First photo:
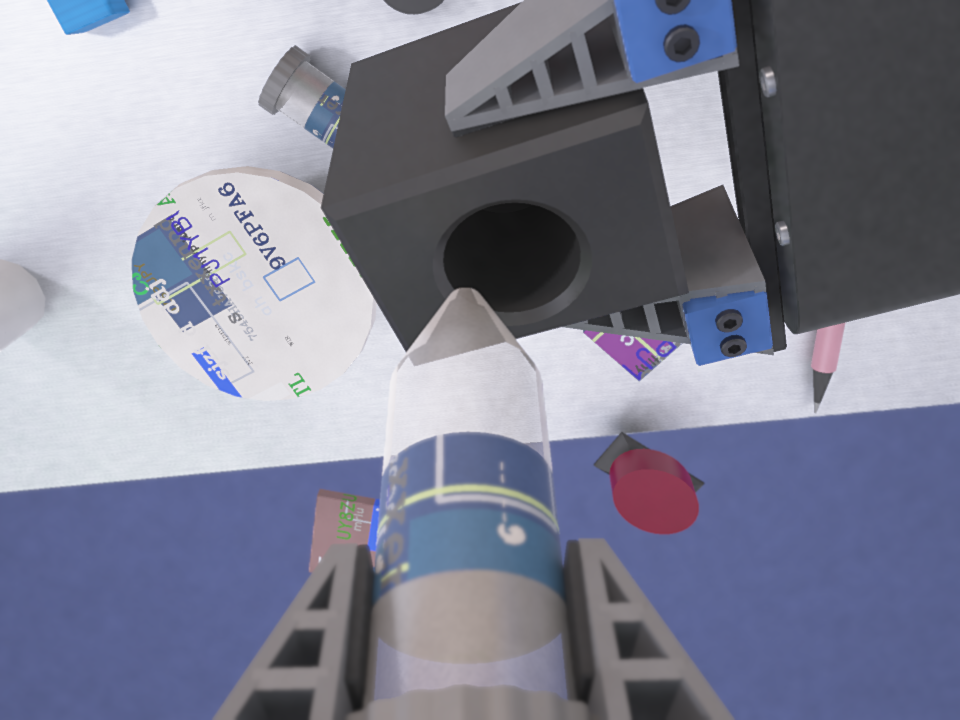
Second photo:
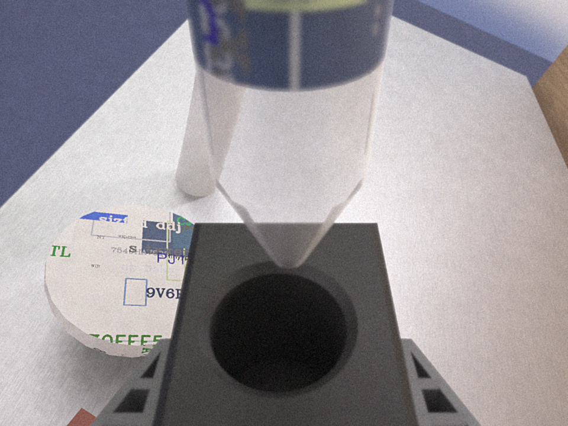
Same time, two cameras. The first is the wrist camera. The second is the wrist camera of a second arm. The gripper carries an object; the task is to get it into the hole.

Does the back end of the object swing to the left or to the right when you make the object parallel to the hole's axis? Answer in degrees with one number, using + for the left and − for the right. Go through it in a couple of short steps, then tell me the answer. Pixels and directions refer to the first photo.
Leading end at [465, 300]
50 mm back along its center line: [468, 526]
If it were straight, that would be at [468, 526]
The difference has a component of 0.0 px to the right
At about 6.89 px/mm, that's 0.0 / 6.89 = 0.0 mm
Its back end leans asin(0.0 / 50) = 0° that way
Final answer: 0
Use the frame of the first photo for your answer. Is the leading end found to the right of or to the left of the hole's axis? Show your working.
Leading end at [465, 300], hole at [512, 267]
Gap along the axis ≈ 8.8 mm
Pushed straight in, it lands at [464, 272]
Its miss has a component of 47.8 px to the left
Scale that way ≈ 5.06 px/mm
Offset = 47.8 / 5.06 = 9.4 mm
Final answer: left
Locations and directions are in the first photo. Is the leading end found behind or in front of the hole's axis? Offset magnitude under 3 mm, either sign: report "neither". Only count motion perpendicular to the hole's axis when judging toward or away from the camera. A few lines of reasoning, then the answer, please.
The first photo: leading end at [465, 300], hole at [512, 267]
The second photo: leading end at [288, 255], hole at [278, 320]
Let g be the gap along the axis, d the offset away from the first photo's camera, and s the offset to the right in the first photo
s ≈ -9.5 mm
In the first photo it looks 5.6 mm out along the axis: 0.62 g + 0.78 d + 0.04 s = 5.6
In the second photo it looks 2.4 mm across the axis (right is positive): -0.95 d - 0.32 s = 2.4
Solving: g = 8.8 mm, d = 0.7 mm
Final answer: neither
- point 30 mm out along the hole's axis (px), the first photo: [521, 376]
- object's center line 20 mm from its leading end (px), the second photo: [288, 177]
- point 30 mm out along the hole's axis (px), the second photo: [275, 208]
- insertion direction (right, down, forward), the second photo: [0.00, 0.73, 0.68]
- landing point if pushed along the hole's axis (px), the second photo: [288, 283]
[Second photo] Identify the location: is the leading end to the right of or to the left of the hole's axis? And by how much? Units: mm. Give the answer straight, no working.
right, 2.3 mm
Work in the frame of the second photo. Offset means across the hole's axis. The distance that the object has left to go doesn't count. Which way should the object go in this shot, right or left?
It should go left.
